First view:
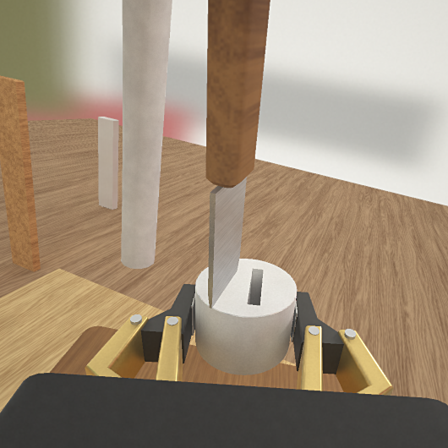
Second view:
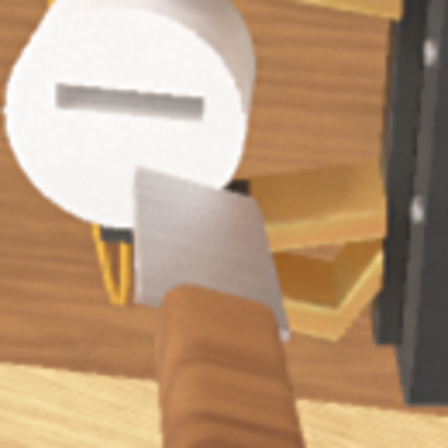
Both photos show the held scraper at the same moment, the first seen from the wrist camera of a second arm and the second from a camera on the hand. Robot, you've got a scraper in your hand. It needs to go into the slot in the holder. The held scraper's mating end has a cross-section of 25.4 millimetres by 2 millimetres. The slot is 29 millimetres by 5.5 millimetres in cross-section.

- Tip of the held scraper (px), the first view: [224, 288]
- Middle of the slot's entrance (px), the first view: [255, 285]
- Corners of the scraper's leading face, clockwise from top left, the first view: [235, 270], [237, 271], [211, 308], [209, 307]
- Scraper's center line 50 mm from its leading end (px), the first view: [230, 178]
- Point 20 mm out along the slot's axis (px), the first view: [259, 246]
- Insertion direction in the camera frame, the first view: [-0.07, 0.92, 0.39]
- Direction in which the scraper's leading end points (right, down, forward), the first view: [-0.09, 0.84, 0.54]
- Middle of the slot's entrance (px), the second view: [129, 102]
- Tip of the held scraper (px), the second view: [195, 183]
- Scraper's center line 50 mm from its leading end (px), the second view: [214, 316]
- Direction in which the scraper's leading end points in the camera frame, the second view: [-0.14, -0.44, 0.89]
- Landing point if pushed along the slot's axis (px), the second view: [198, 169]
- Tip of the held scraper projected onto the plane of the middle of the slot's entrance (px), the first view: [223, 301]
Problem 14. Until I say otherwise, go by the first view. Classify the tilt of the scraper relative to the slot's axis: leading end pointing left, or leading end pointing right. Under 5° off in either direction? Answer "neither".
neither
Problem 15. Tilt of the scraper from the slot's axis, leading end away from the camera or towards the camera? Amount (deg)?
Away, 10°
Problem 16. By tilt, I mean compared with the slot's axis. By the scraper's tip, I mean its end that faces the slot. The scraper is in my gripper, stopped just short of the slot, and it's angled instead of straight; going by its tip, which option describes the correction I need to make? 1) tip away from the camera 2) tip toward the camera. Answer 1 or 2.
2
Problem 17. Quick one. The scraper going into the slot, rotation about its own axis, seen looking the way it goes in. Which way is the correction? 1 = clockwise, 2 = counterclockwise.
2
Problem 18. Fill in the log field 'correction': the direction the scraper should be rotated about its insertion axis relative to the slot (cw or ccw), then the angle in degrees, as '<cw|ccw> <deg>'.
ccw 16
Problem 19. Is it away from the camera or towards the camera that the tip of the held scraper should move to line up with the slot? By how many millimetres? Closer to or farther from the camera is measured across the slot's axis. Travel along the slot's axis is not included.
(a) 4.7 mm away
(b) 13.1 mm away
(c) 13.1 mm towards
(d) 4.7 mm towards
b
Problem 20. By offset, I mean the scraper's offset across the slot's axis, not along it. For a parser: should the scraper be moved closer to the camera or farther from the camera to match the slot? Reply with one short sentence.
It should be moved farther from the camera.
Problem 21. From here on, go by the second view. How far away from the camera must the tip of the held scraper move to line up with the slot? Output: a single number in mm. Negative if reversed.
-9.3
